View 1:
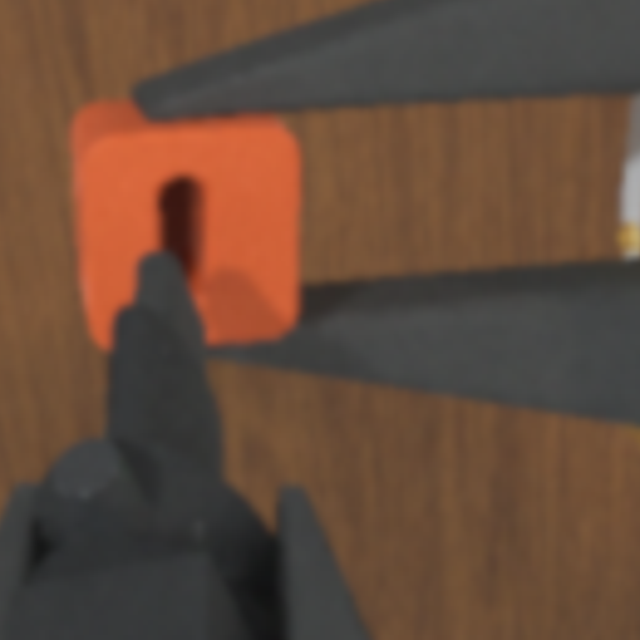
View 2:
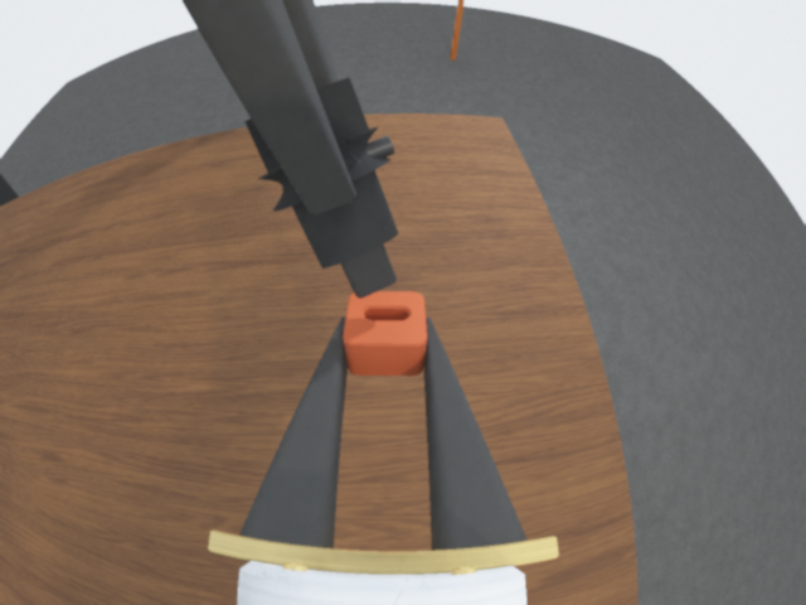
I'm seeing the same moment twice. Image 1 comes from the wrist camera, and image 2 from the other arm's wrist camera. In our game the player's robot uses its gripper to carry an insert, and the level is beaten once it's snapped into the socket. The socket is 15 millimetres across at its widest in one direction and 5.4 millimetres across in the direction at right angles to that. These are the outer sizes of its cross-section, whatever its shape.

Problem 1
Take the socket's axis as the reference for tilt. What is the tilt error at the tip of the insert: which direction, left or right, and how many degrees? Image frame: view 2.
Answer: Right, 19°
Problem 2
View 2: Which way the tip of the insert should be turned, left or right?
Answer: It should be turned to the left.
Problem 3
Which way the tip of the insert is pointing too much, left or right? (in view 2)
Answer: It points too much to the right.
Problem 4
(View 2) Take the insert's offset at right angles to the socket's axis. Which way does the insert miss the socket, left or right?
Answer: left
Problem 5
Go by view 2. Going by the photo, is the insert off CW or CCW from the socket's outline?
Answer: It's off 18° CCW.
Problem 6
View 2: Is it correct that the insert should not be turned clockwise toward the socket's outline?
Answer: No
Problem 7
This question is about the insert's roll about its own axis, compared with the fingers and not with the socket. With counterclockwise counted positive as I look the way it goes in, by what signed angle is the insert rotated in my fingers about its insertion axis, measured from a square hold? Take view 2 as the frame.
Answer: 18°
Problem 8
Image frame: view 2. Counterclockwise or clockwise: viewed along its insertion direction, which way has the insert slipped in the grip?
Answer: It has slipped counterclockwise in the grip.
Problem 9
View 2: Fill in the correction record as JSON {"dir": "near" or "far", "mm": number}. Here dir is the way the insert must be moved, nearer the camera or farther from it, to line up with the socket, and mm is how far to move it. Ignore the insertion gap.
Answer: {"dir": "near", "mm": 2.8}
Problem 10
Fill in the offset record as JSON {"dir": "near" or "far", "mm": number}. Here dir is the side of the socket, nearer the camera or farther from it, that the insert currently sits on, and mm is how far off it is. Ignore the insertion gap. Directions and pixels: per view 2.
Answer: {"dir": "far", "mm": 2.8}
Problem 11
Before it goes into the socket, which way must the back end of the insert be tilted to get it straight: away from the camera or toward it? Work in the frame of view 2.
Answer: The back end must be tilted 11° toward the camera.
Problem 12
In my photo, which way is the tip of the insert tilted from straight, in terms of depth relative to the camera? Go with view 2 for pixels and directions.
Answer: Toward the camera
